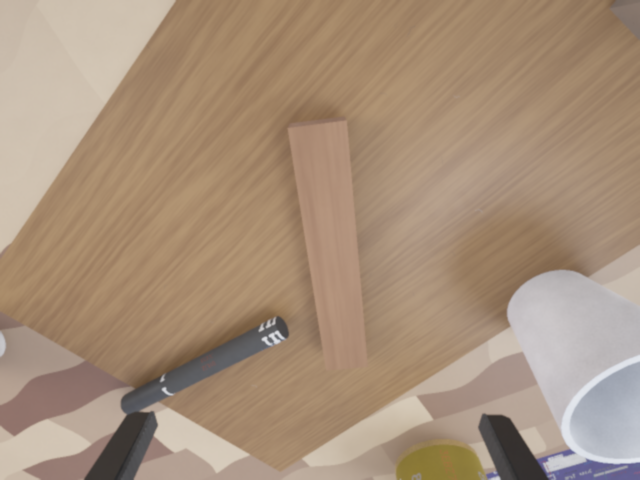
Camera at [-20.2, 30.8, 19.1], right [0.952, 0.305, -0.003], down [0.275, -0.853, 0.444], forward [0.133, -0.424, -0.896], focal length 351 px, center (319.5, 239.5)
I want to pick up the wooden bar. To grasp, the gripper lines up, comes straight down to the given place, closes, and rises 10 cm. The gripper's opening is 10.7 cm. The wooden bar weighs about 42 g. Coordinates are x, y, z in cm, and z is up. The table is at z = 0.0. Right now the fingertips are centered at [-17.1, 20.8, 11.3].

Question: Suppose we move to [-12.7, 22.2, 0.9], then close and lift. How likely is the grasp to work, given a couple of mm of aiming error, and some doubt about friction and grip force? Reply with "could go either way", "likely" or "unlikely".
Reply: could go either way
